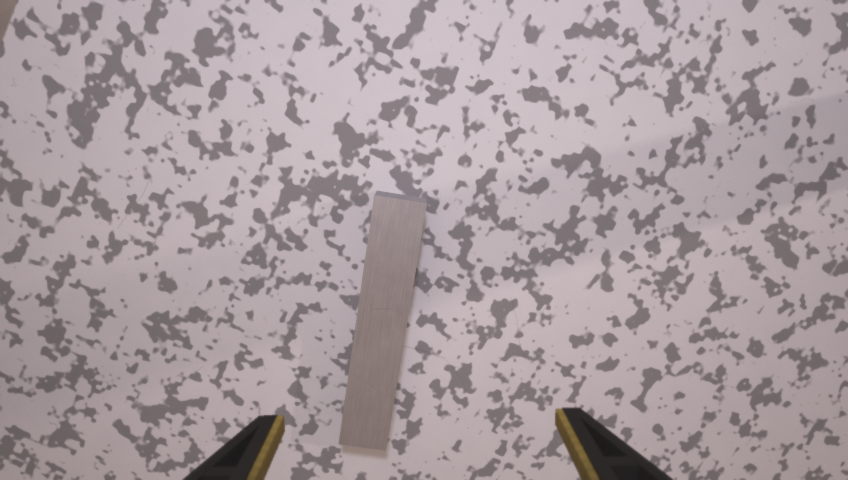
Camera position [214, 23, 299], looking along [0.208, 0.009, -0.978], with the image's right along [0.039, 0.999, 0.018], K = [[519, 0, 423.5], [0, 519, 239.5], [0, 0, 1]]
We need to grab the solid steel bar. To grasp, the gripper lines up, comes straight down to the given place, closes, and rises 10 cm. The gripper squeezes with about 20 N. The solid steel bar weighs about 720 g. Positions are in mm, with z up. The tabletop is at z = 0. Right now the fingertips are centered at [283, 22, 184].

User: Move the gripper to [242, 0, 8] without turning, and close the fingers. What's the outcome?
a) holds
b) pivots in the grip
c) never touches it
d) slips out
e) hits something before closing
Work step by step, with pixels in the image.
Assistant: Open fingertips: [316, 184] and [434, 182]
Their height above the table: 8 mm
Way in: clear.
Between the pads: nothing. They close 3 mm to the side of it.
Answer: c

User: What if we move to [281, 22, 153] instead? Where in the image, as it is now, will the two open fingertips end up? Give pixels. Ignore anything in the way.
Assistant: [309, 359] and [527, 354]

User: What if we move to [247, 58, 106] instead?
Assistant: [421, 217] and [595, 214]

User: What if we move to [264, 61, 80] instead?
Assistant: [431, 247] and [583, 244]
